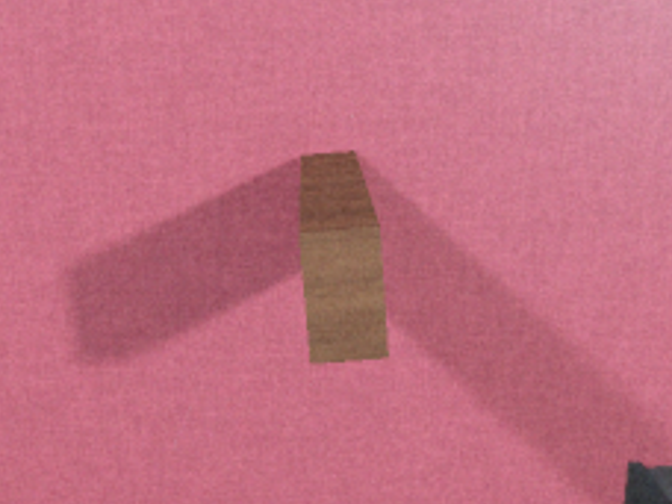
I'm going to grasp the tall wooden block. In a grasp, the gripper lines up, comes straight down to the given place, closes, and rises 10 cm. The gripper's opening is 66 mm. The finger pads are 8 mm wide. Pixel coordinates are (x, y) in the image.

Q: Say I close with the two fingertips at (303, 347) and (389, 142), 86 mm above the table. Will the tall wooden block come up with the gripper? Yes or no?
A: Yes
